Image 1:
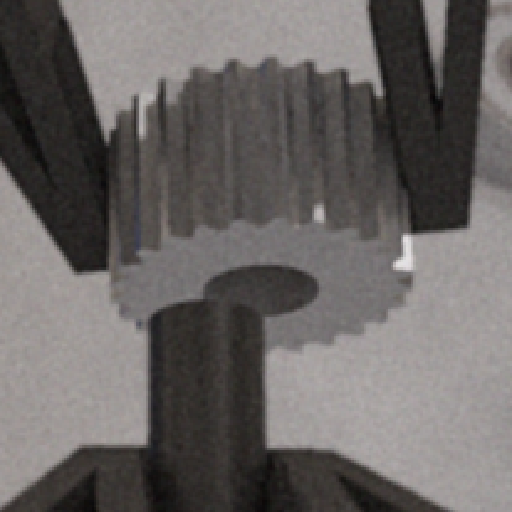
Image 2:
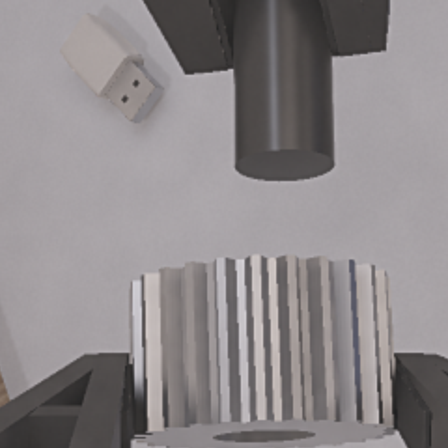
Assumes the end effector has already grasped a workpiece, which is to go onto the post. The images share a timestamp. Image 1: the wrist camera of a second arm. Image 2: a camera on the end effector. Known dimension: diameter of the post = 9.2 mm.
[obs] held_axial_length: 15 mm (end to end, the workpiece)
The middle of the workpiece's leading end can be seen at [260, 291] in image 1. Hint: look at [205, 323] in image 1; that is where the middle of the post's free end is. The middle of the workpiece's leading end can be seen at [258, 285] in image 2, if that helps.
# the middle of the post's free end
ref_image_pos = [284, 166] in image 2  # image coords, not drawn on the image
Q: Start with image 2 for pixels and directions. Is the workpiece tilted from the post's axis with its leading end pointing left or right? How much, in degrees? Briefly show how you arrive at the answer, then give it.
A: Leading end at [258, 285]
10 mm back along its center line: [262, 385]
If it were straight, that would be at [259, 385]
The difference has a component of 2.5 px right
At about 10.33 px/mm, that's 2.5 / 10.33 = 0.2 mm
Its rear end leans asin(0.2 / 10) = 1° that way, so its leading end points left
So: Left, 1°

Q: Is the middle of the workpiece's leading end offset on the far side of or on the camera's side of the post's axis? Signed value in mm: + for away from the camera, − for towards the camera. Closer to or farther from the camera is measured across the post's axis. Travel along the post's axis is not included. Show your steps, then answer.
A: Image 2: leading end at [258, 285], post at [284, 166]
Image 1: leading end at [260, 291], post at [205, 323]
Let g be the gap along the axis, d the offset away from image 2's camera, and s the offset to the right in image 2
s ≈ -2.7 mm
In image 2 it looks 11.6 mm out along the axis: 0.95 g + 0.32 d = 11.6
In image 1 it looks 2.7 mm out along the axis: 0.91 g - 0.4 d - 0.07 s = 2.7
Solving: g = 8.1 mm, d = 12.2 mm
So: +12.2

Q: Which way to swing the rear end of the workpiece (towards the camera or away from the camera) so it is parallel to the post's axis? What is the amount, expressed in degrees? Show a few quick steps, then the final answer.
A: Leading end at [258, 285]
10 mm back along its center line: [262, 385]
If it were straight, that would be at [259, 385]
The difference has a component of 0.5 px away from the camera
At about 1.82 px/mm, that's 0.5 / 1.82 = 0.3 mm
Its rear end leans asin(0.3 / 10) = 2° that way, so its leading end points towards the camera
So: Towards, 2°
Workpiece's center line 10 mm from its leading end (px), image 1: [256, 188]
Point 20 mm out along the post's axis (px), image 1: [204, 99]
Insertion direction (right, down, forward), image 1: [-0.02, 0.93, -0.37]
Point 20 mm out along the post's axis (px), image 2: [288, 381]
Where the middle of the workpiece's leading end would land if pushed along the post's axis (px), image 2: [257, 205]
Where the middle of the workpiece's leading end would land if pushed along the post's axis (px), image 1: [262, 380]
